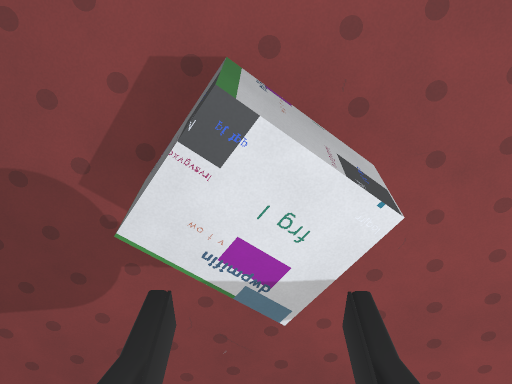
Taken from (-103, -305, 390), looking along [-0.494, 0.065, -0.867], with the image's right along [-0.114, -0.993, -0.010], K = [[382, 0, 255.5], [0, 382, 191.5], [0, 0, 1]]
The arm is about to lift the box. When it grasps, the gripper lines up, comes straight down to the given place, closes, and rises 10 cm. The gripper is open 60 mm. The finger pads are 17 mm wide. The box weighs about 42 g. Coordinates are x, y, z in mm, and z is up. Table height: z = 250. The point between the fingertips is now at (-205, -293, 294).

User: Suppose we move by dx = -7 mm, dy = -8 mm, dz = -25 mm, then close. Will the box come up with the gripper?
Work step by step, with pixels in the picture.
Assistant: Open fingertips: (208, 272) and (352, 273)
Their height above the table: 19 mm
Way in: clear.
The fingers overlap it by 19 mm from their tips.
They meet a corner or a slope.
That's too steep for friction to hold.
Answer: No.
